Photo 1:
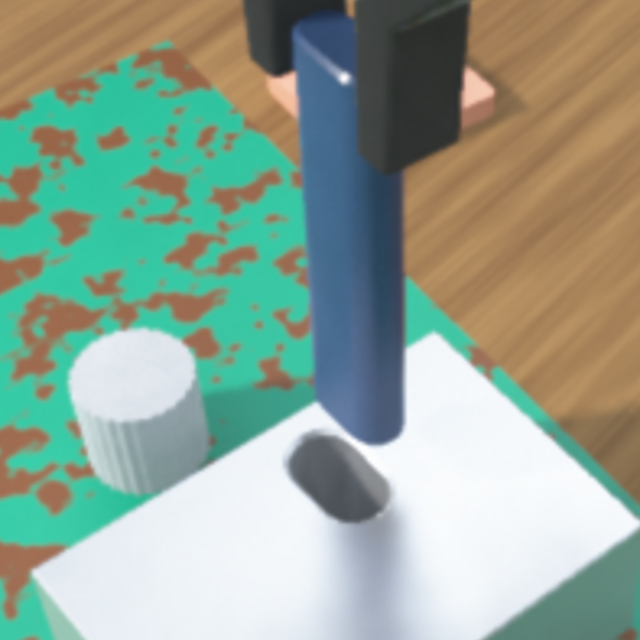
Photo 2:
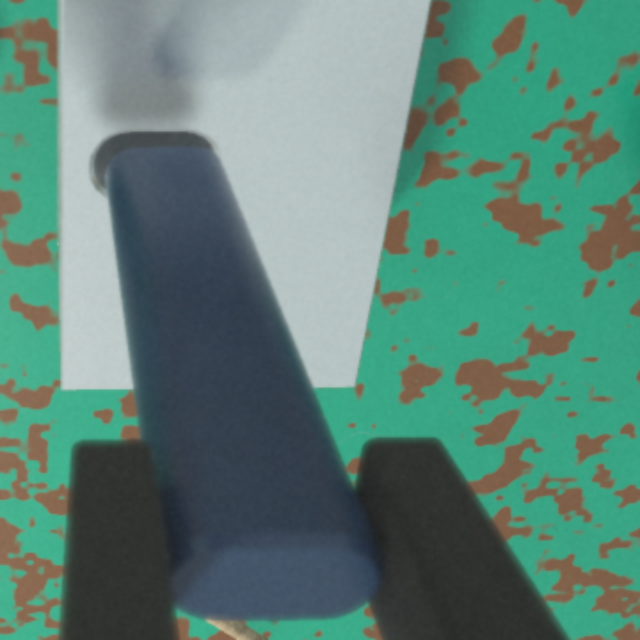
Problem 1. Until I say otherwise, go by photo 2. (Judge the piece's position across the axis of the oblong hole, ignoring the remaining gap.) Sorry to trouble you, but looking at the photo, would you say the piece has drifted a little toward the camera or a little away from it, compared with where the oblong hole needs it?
toward
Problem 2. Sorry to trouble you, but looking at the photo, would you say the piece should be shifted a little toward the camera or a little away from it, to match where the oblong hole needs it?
away
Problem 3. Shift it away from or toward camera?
Away
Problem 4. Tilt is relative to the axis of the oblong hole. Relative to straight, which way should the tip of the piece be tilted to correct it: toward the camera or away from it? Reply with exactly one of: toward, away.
toward
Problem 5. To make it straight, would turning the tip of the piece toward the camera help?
Yes
